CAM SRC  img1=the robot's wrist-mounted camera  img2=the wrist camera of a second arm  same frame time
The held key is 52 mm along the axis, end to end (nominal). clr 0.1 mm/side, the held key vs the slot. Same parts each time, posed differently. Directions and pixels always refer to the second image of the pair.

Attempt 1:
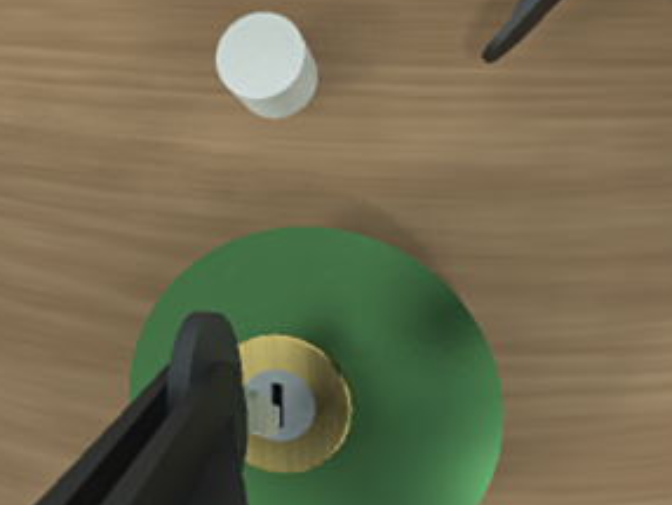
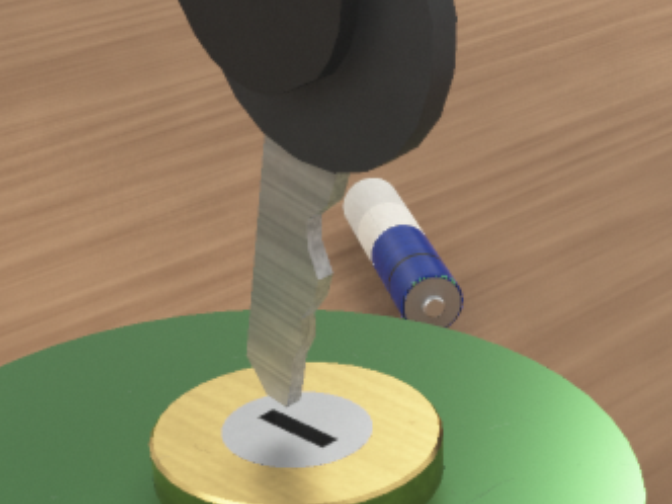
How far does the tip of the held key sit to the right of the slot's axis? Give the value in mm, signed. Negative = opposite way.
-1
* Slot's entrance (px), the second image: [297, 428]

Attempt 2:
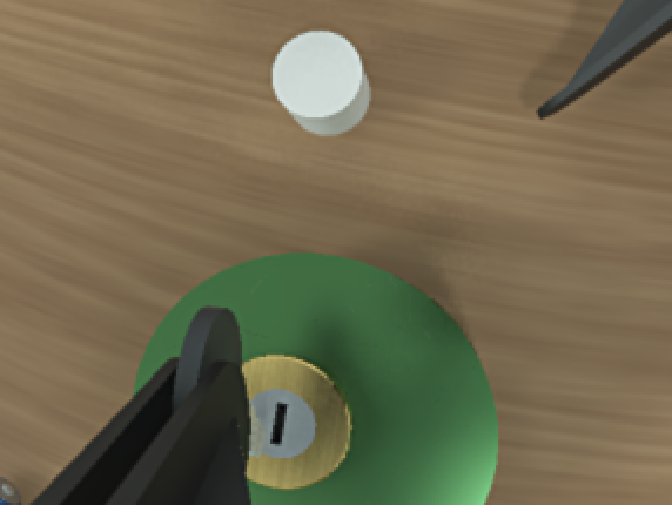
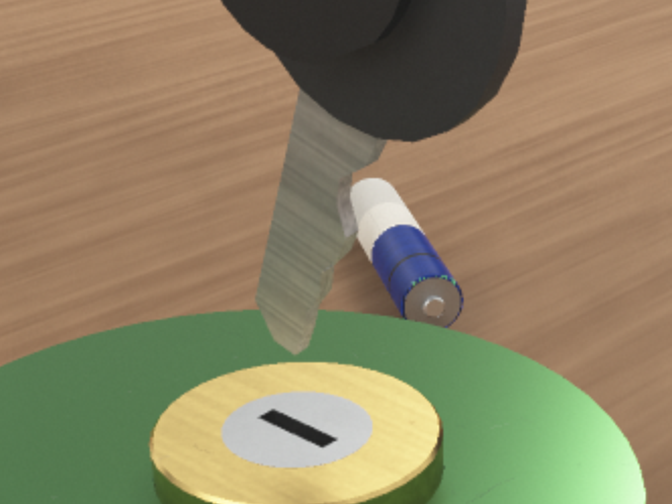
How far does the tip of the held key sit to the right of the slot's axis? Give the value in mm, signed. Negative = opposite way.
0
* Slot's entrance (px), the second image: [297, 428]
